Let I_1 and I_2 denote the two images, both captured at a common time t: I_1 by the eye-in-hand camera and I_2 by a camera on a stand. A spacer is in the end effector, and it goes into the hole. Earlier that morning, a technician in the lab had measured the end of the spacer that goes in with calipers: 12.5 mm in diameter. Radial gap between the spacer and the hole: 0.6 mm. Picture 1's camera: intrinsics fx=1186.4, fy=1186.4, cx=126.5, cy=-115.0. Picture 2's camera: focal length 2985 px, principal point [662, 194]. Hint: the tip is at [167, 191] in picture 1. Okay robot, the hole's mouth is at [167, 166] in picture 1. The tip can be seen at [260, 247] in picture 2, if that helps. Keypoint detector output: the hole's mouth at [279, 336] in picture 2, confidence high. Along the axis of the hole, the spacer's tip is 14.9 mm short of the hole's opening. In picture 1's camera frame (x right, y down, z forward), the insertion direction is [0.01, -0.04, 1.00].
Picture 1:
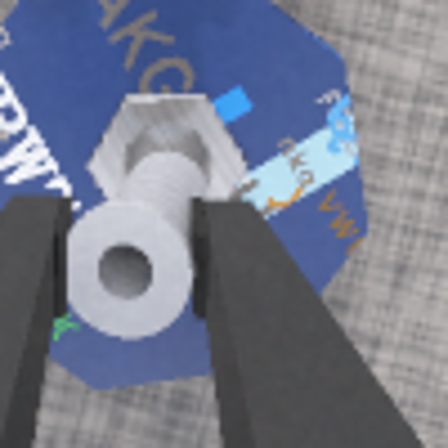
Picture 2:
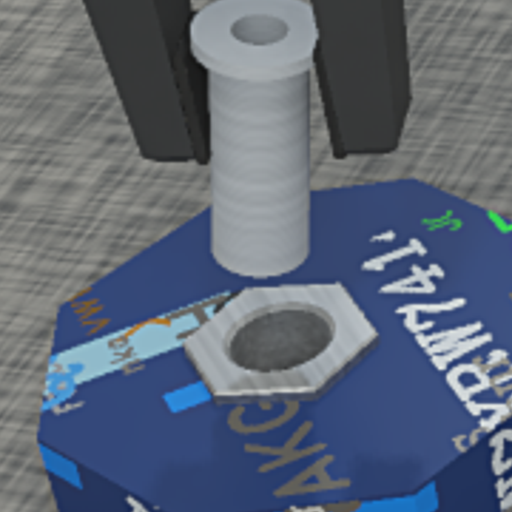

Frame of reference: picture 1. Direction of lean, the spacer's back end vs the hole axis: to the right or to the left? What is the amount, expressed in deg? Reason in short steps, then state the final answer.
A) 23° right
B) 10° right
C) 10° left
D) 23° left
Tip at [167, 191]
30 mm back along its center line: [130, 261]
If it were straight, that would be at [173, 262]
The difference has a component of 42.6 px to the left
At about 7.83 px/mm, that's 42.6 / 7.83 = 5.4 mm
Its back end leans asin(5.4 / 30) = 10° that way, so its tip points to the right
So: C
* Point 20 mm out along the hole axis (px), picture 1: [170, 204]
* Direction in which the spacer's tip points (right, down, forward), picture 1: [0.19, -0.04, 0.98]
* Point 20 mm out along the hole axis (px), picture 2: [251, 214]
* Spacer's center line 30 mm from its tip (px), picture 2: [259, 54]
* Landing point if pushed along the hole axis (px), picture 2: [281, 337]
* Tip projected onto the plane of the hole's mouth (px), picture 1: [165, 164]
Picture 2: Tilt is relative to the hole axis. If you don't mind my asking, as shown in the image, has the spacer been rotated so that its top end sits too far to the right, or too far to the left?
Its top end sits 10° too far to the right.
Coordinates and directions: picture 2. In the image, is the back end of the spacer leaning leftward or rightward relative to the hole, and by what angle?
Rightward, 10°
